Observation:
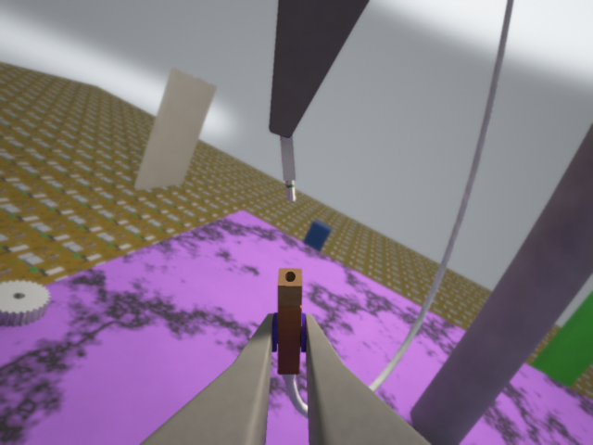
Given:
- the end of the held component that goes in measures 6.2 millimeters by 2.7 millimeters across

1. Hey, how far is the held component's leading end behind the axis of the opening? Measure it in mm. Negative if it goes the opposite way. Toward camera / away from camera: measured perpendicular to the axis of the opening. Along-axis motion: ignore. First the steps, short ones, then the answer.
Leading end at (291, 200), opening at (290, 276)
Gap along the axis ≈ 26.1 mm
Pushed straight in, it lands at (289, 271)
Its miss has a component of 4.7 px away from the viewer
Scale that way ≈ 1.46 px/mm
Offset = 4.7 / 1.46 = 3.2 mm
Answer: 3.2

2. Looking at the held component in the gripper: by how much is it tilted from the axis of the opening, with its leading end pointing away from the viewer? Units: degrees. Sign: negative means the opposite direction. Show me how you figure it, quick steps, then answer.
Leading end at (291, 200)
10 mm back along its center line: (288, 169)
If it were straight, that would be at (291, 169)
The difference has a component of 1.2 px away from the viewer
At about 0.66 px/mm, that's 1.2 / 0.66 = 1.8 mm
Its rear end leans asin(1.8 / 10) = 10° that way, so its leading end points toward the viewer
Answer: -10

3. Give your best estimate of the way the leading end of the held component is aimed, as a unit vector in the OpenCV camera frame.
[0.08, 0.98, 0.18]

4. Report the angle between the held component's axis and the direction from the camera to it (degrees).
84
